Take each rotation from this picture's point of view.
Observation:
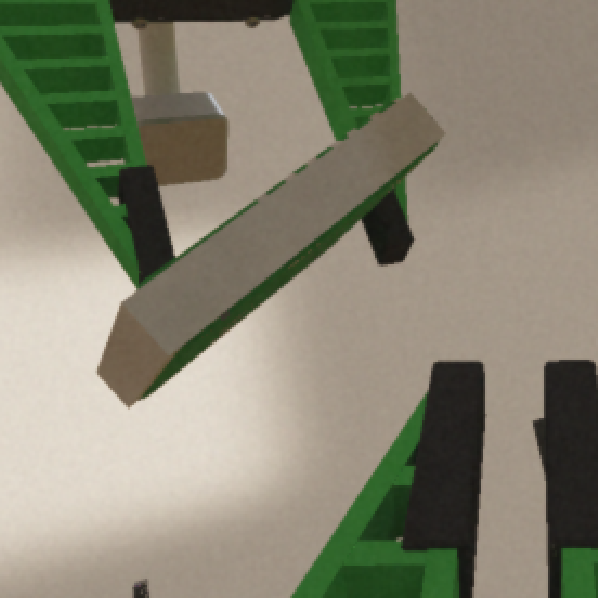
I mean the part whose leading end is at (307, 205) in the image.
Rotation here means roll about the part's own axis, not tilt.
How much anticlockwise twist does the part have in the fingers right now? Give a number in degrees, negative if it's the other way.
29
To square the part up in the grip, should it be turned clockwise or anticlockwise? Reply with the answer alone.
Clockwise
